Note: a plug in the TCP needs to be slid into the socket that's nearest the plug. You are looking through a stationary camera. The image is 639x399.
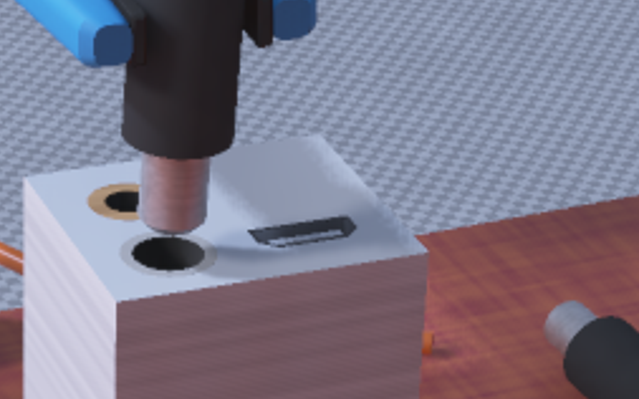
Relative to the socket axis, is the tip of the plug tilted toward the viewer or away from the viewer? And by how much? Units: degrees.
toward, 1.3°

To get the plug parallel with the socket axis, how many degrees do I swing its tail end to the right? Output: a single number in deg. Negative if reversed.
-2.2

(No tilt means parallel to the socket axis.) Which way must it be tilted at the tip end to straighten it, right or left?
right

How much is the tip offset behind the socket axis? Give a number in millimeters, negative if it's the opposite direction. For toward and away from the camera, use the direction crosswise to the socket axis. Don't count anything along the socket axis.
-0.9
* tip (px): (171, 224)
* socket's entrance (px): (168, 253)
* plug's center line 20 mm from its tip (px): (180, 96)
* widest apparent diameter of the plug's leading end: 48 px
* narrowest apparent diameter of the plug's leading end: 21 px
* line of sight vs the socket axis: 62.1°
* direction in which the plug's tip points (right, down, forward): [-0.07, 0.89, 0.46]
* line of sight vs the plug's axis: 63.9°

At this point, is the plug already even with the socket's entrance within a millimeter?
no
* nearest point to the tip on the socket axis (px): (169, 221)
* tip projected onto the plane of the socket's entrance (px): (170, 256)
